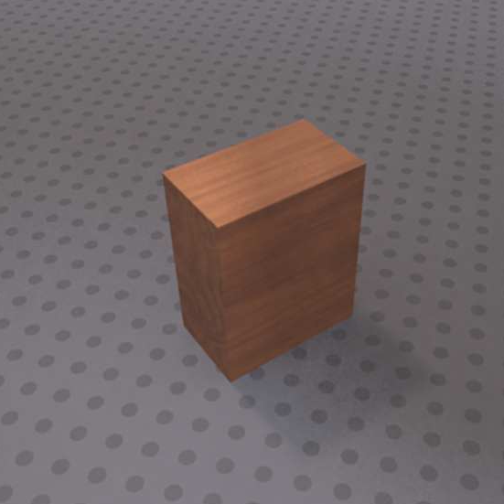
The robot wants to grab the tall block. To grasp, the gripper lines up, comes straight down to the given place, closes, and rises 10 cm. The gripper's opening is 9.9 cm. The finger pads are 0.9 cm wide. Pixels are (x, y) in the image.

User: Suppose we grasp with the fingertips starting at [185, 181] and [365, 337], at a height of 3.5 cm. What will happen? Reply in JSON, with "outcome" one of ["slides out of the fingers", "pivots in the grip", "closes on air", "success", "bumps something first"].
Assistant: {"outcome": "success"}
